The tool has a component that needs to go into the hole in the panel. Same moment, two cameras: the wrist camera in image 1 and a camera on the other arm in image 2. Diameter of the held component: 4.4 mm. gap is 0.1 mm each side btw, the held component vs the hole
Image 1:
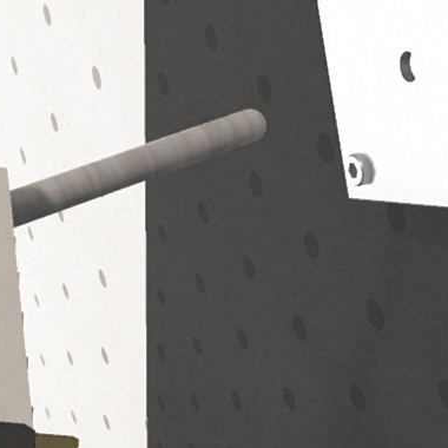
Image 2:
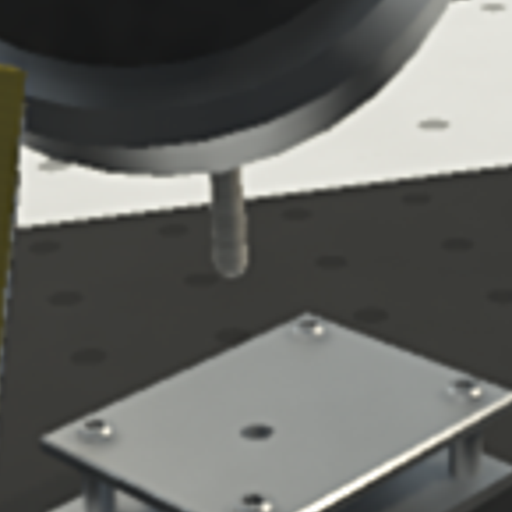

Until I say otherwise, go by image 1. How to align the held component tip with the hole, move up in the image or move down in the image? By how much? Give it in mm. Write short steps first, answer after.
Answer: Tip at (262, 121), hole at (408, 66)
Gap along the axis ≈ 24.8 mm
Pushed straight in, it lands at (408, 87)
Its miss has a component of 19.8 px down in the image
Scale that way ≈ 7.03 px/mm
Offset = 19.8 / 7.03 = 2.8 mm
=> up, 2.8 mm
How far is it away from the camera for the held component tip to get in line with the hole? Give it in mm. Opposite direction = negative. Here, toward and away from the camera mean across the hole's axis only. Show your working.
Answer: Image 1: tip at (262, 121), hole at (408, 66)
Image 2: tip at (231, 274), hole at (257, 432)
Let g be the gap along the axis, d the offset away from image 1's camera, and s the offset downward in image 1
s ≈ 2.8 mm
In image 1 it looks 20.5 mm out along the axis: 0.81 g + 0.59 d - 0.01 s = 20.5
In image 2 it looks -2.5 mm across the axis (right is positive): -0.74 d - 0.67 s = -2.5
Solving: g = 24.7 mm, d = 0.8 mm
=> -0.8
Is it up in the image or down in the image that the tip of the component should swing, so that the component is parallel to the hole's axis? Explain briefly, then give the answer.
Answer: Tip at (262, 121)
30 mm back along its center line: (65, 190)
If it were straight, that would be at (53, 169)
The difference has a component of 22.7 px down in the image
At about 8.28 px/mm, that's 22.7 / 8.28 = 2.7 mm
Its rear end leans asin(2.7 / 30) = 5° that way, so its tip points up in the image
=> down
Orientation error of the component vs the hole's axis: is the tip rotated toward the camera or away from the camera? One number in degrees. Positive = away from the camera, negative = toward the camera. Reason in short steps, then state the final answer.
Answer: Tip at (262, 121)
30 mm back along its center line: (65, 190)
If it were straight, that would be at (53, 169)
The difference has a component of 4.2 px toward the camera
At about 2.19 px/mm, that's 4.2 / 2.19 = 1.9 mm
Its rear end leans asin(1.9 / 30) = 4° that way, so its tip points away from the camera
=> 4
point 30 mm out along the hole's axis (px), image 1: (227, 107)
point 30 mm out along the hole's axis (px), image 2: (248, 233)
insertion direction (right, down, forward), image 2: [0.01, 0.93, 0.36]
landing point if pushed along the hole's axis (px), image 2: (238, 438)
